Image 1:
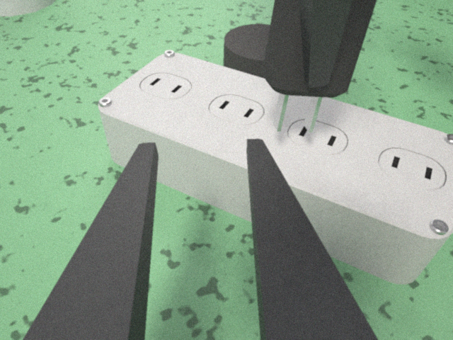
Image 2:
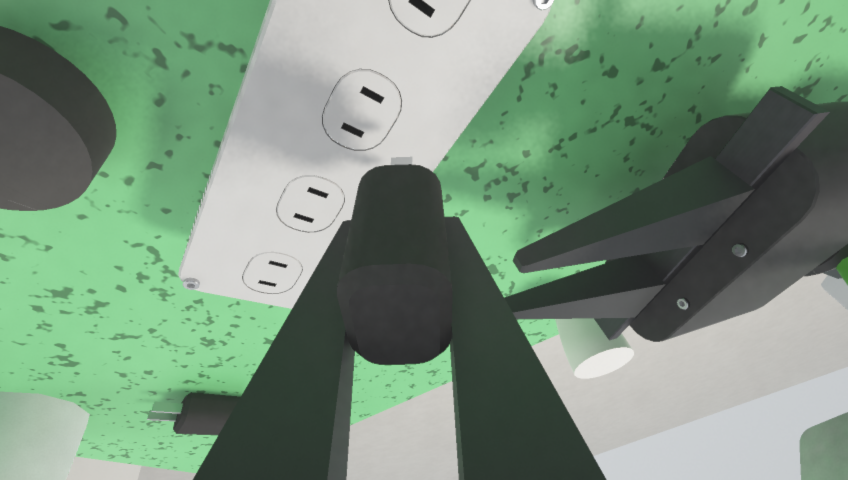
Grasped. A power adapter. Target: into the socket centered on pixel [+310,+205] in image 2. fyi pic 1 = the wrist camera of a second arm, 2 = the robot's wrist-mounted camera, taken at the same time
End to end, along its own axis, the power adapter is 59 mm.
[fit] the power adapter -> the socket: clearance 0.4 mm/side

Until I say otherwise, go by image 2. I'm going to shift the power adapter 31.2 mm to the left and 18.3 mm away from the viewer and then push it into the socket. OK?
No. Swing the power adapter's back end 10.1 deg to the right and 5.9 deg away from the viewer, pivoting on its tip. Roll it 34.9 deg clockwise, as seen from its back end. Then make that move, and push it straight in.
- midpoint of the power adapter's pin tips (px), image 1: (292, 128)
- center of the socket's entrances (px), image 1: (236, 108)
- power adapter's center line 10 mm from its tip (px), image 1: (298, 105)
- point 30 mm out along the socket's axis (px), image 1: (240, 48)
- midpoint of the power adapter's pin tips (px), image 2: (403, 177)
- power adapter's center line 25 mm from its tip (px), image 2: (401, 225)
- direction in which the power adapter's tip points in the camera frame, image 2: [-0.03, -0.64, 0.76]
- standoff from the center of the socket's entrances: 13.0 mm
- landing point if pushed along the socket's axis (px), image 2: (397, 154)
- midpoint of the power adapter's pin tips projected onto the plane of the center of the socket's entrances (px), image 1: (287, 153)
